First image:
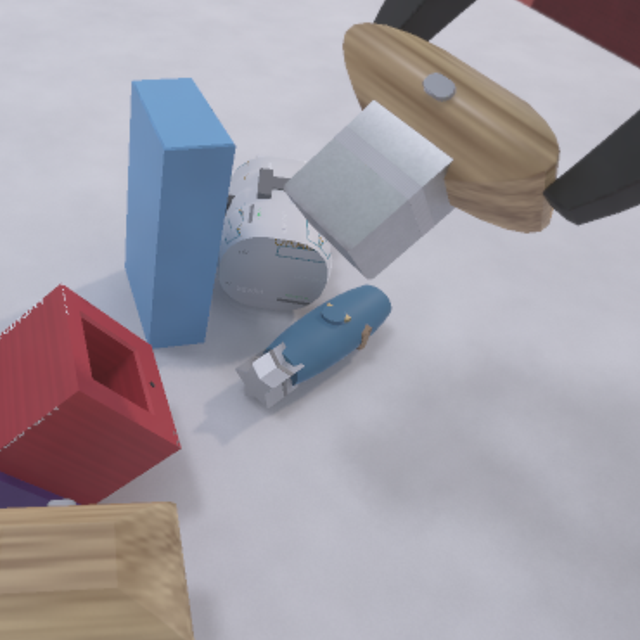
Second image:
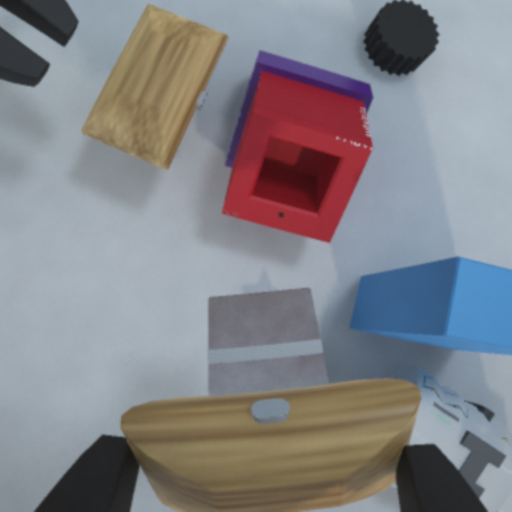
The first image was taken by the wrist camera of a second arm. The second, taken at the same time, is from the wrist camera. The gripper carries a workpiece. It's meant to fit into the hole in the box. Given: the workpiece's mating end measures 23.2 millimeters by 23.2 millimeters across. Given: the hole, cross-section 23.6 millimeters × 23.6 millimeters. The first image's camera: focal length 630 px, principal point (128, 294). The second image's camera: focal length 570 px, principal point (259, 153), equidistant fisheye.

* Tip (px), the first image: (326, 235)
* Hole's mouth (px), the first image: (117, 362)
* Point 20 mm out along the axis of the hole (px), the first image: (172, 322)
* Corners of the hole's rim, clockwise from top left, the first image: (82, 314), (135, 350), (152, 412), (94, 377)
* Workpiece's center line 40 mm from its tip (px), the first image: (463, 112)
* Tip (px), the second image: (262, 323)
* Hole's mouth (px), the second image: (295, 178)
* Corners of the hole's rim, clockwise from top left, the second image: (271, 138), (341, 159), (317, 215), (251, 196)
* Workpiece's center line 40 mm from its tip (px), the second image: (277, 473)
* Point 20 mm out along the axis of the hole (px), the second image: (293, 214)
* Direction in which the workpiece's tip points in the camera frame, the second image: [-0.07, -0.53, 0.85]
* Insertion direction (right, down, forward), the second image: [0.08, -0.50, 0.86]
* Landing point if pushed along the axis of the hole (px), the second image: (276, 178)
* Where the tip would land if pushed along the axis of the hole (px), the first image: (125, 381)
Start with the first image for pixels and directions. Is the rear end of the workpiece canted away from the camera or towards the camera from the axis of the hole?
Away
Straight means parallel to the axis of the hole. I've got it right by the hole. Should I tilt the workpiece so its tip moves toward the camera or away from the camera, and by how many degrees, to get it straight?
Tip away from the camera, 6°
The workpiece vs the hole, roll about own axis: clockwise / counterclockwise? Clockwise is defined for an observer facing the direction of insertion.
Counterclockwise
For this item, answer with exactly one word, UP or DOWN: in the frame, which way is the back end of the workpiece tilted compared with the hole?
UP
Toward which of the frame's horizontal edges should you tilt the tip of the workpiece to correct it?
Toward the top edge
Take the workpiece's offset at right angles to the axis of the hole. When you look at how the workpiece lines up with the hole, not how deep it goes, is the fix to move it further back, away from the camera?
Yes
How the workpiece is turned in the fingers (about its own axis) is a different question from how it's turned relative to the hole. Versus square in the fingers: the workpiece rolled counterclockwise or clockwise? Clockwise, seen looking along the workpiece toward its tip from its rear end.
Counterclockwise
